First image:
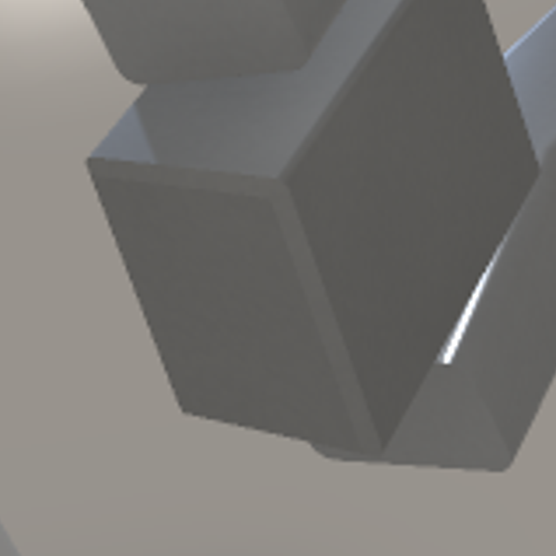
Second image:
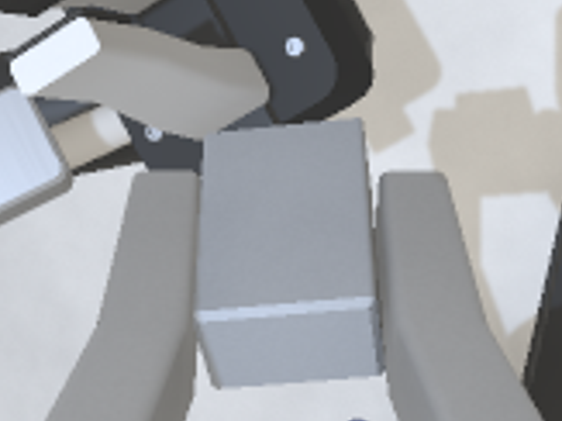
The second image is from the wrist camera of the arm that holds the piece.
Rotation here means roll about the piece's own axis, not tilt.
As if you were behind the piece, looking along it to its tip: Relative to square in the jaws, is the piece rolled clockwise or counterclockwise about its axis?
Counterclockwise
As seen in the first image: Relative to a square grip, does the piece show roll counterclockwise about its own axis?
No
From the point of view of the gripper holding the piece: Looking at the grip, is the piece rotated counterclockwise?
Yes
